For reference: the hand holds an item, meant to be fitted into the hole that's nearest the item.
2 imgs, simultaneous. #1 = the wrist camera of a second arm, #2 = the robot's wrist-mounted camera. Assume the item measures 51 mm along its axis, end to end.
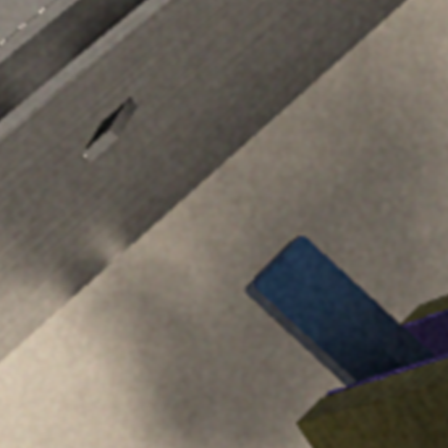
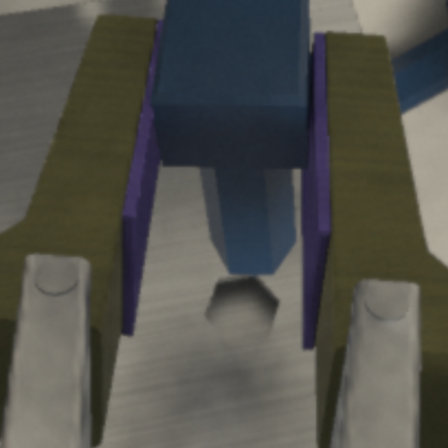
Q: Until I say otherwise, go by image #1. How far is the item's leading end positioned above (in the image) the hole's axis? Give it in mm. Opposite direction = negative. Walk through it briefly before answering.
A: Tip at (271, 262), hole at (110, 130)
Gap along the axis ≈ 37.8 mm
Pushed straight in, it lands at (111, 126)
Its miss has a component of 3.2 px toward the top of the picture
Scale that way ≈ 5.74 px/mm
Offset = 3.2 / 5.74 = 0.6 mm
Answer: 0.6
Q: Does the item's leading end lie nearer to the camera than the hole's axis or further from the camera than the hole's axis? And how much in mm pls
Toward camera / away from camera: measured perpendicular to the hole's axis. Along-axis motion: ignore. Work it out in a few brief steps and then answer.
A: Image #1: tip at (271, 262), hole at (110, 130)
Image #2: tip at (253, 242), hole at (242, 308)
Let g be the gap along the axis, d the offset away from image #1's camera, and s the offset downward in image #1
s ≈ -0.6 mm
In image #1 it looks 35.9 mm out along the axis: 0.96 g + 0.28 d = 35.9
In image #2 it looks 0.5 mm across the axis (right is positive): -0.76 d + 0.65 s = 0.5
Solving: g = 37.7 mm, d = -1.2 mm
Answer: nearer, 1.2 mm
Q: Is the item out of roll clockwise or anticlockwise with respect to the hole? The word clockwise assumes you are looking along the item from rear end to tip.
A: clockwise
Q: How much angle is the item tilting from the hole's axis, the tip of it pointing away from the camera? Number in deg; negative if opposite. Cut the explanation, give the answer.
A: -11
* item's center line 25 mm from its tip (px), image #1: (379, 362)
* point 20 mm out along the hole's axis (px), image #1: (193, 200)
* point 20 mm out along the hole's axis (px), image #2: (246, 272)
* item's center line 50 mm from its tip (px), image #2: (232, 42)
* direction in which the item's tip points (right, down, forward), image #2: [0.06, 0.72, 0.69]
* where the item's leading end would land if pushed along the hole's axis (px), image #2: (244, 314)
